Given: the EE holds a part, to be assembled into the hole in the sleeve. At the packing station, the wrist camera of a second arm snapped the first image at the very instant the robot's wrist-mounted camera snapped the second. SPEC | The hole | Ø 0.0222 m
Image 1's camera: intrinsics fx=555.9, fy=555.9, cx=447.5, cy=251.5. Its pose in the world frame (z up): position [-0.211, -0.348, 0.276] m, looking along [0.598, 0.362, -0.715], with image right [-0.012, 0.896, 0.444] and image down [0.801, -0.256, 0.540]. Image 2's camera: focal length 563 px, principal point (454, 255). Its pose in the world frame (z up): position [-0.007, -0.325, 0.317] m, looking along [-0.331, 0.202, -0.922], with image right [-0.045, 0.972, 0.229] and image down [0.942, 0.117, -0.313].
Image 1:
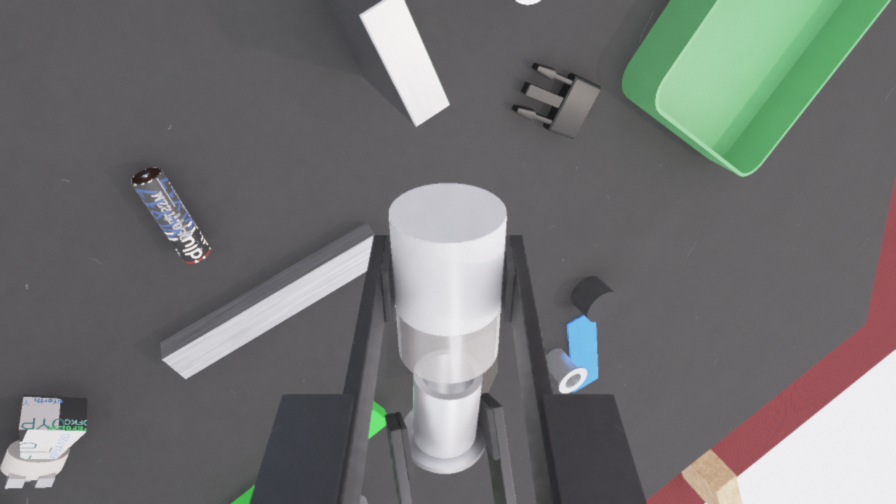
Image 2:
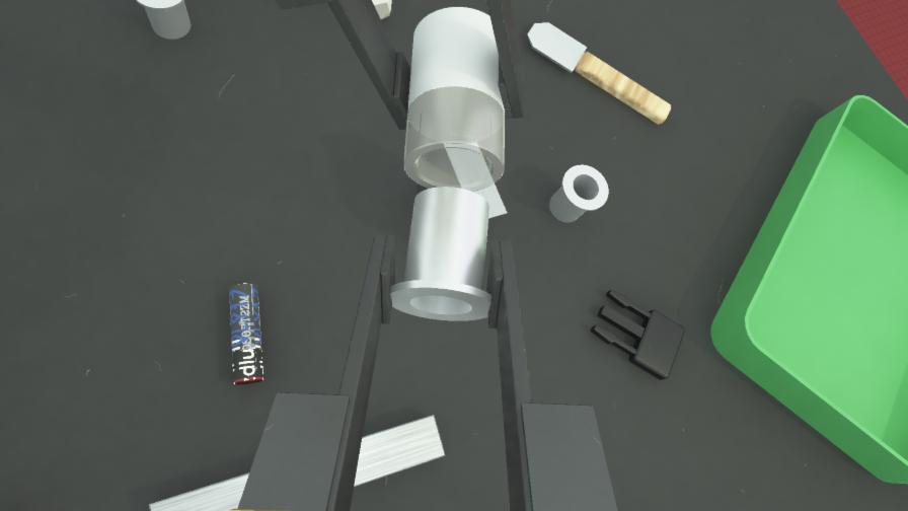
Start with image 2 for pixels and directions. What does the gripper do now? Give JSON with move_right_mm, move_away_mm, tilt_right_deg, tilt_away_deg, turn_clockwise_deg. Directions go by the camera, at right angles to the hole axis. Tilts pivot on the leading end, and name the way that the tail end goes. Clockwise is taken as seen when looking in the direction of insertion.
{"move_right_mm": 0.1, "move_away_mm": 0.0, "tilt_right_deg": 3, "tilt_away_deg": 0, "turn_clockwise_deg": 0}
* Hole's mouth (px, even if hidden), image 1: (448, 346)
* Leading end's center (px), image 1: (448, 373)
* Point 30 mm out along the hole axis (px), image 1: (448, 411)
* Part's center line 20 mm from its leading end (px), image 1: (445, 415)
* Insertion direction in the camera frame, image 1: [0.00, -0.82, -0.57]
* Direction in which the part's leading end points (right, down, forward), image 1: [0.05, -0.83, -0.55]
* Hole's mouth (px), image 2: (453, 169)
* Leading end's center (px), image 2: (451, 205)
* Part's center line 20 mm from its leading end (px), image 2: (444, 269)
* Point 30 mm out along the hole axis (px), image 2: (449, 263)
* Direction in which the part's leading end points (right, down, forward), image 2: [0.09, -0.92, 0.37]
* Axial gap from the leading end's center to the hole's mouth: 12 mm
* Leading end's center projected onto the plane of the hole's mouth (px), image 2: (453, 169)
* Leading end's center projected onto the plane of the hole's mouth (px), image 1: (447, 346)
